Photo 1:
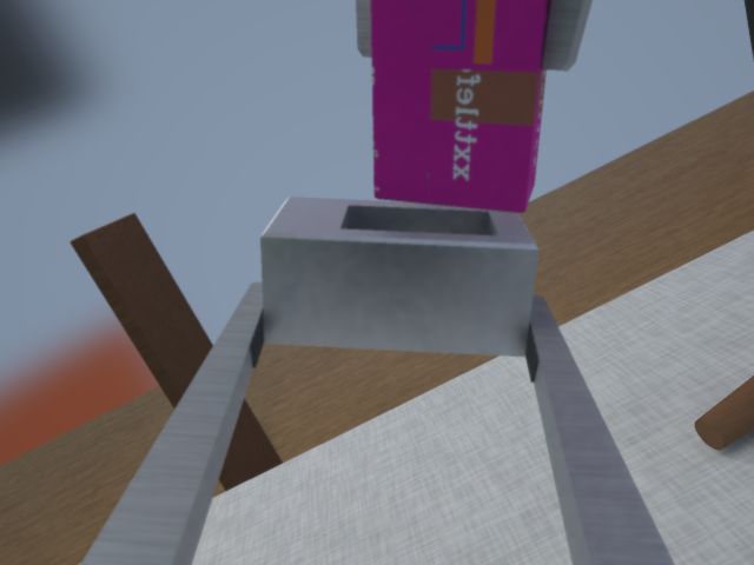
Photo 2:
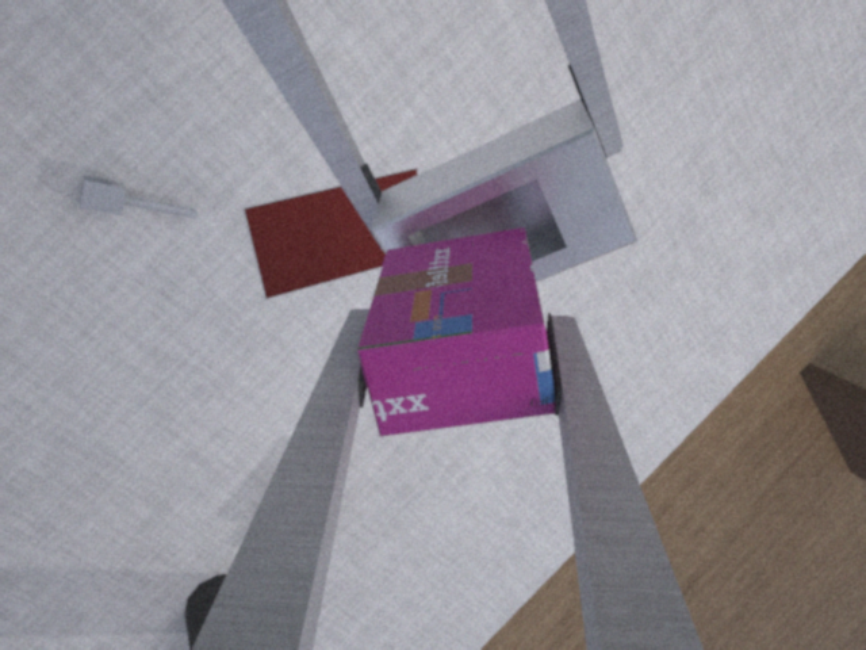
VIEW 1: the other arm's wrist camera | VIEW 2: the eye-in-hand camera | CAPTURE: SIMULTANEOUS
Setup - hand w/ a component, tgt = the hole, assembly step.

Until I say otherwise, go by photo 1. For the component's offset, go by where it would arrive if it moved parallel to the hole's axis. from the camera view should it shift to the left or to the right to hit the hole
to the left

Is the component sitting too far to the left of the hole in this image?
No

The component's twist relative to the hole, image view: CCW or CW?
CW

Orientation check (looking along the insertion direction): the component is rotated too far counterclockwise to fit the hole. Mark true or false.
False

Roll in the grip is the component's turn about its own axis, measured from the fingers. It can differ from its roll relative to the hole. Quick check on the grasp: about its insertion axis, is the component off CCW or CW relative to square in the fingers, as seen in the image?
CCW

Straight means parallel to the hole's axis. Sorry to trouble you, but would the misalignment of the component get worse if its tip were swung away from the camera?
Yes

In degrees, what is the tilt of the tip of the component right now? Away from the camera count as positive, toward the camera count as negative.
+5°

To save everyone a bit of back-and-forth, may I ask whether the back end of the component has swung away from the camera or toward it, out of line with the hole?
Toward

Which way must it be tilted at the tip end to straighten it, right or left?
left

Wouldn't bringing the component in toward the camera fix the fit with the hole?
Yes

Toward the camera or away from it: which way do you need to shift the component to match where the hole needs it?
Toward

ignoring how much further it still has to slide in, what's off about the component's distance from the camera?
it's too far
